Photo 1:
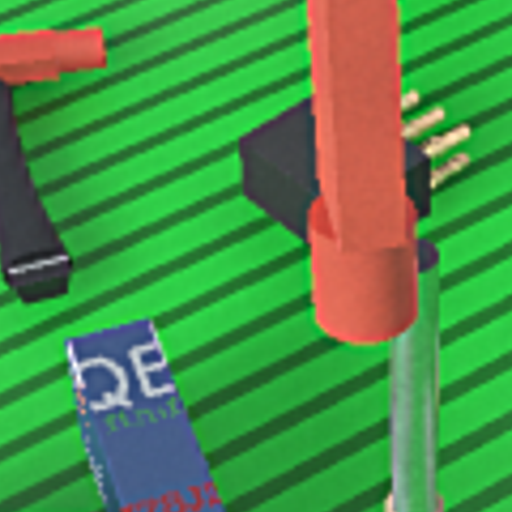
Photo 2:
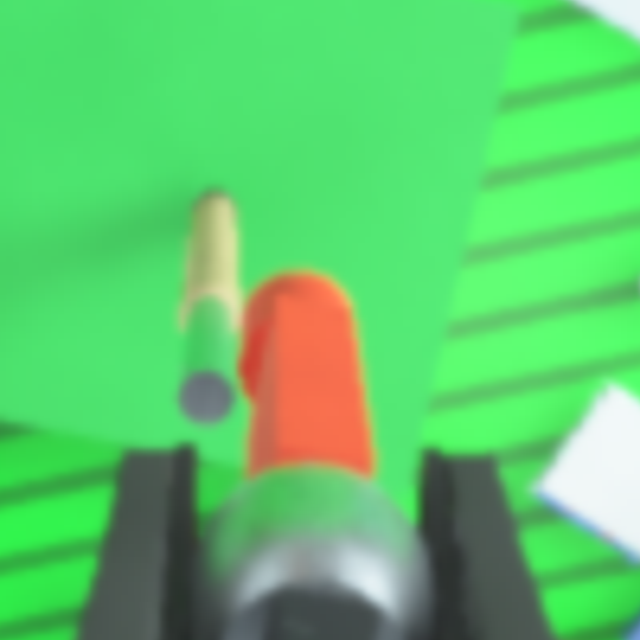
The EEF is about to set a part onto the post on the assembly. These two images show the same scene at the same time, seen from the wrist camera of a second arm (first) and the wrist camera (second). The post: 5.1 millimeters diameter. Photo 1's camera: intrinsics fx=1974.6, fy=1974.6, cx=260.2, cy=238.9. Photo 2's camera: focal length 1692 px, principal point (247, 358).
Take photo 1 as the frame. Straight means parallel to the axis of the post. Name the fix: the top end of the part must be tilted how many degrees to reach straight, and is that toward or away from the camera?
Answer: 7.2 degrees toward the camera

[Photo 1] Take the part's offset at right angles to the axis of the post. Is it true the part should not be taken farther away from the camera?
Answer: No

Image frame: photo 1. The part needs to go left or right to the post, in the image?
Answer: Right

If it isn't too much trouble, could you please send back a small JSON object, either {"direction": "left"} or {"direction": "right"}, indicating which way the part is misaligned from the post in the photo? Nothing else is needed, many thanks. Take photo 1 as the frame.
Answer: {"direction": "left"}

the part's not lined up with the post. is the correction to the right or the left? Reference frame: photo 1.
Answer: to the right
